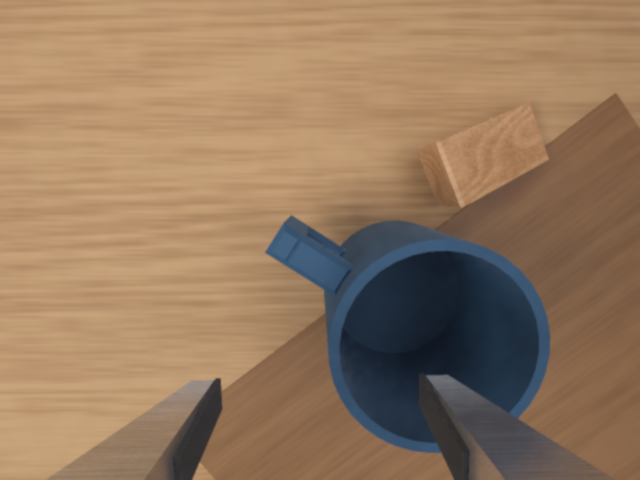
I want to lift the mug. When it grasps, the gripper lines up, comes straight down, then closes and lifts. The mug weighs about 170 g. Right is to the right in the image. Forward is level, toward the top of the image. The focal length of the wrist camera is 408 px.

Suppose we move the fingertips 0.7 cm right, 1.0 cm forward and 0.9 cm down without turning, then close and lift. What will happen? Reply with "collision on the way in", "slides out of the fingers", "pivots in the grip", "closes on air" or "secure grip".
secure grip

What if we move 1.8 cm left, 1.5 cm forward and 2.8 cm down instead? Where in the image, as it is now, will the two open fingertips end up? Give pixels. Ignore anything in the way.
(189, 317) and (352, 314)

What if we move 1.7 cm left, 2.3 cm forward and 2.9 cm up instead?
(115, 360) and (380, 354)

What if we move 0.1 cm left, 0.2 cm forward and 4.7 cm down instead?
(244, 333) and (387, 330)

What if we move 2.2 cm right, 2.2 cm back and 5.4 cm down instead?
(301, 380) and (436, 377)

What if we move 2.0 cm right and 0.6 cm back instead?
(289, 411) and (484, 406)

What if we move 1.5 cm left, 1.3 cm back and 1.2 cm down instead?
(187, 412) and (365, 408)

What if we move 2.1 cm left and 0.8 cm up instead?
(142, 407) and (352, 403)
